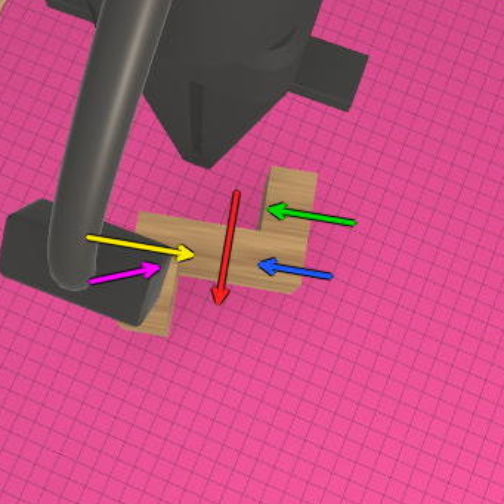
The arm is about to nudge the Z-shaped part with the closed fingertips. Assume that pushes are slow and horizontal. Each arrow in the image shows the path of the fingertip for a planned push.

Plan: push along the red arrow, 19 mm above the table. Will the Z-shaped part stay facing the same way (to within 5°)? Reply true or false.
false
